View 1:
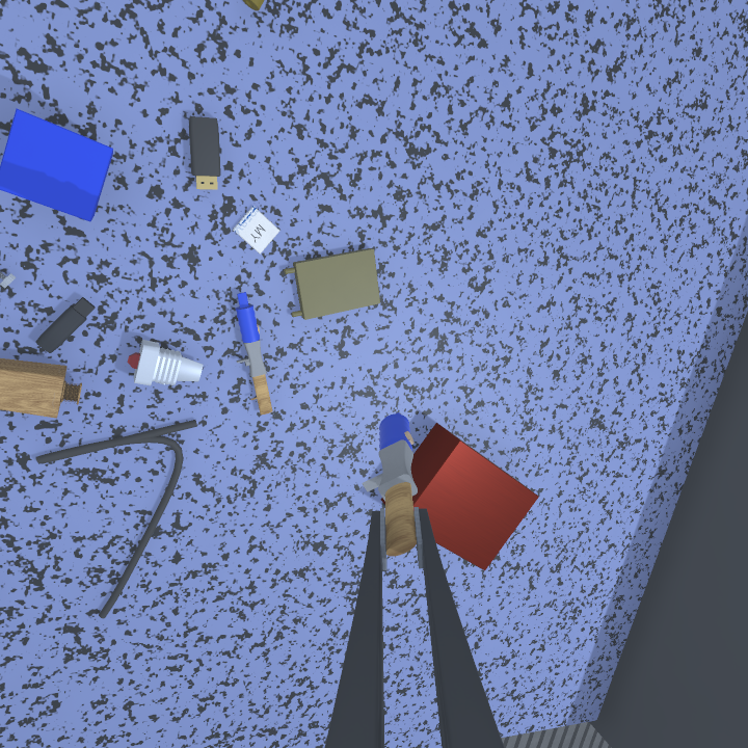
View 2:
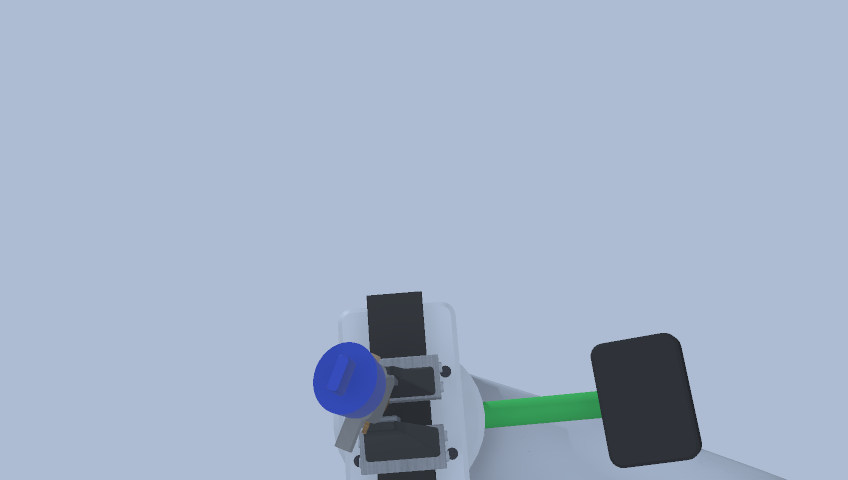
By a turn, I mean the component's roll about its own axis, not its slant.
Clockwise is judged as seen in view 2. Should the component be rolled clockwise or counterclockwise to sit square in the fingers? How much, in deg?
Counterclockwise, 25°

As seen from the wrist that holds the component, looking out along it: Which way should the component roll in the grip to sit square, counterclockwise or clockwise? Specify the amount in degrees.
Clockwise, 25°

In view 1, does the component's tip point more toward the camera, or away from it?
Away

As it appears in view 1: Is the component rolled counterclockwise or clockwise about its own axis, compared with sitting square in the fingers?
Counterclockwise

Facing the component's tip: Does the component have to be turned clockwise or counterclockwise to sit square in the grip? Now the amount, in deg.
Counterclockwise, 25°
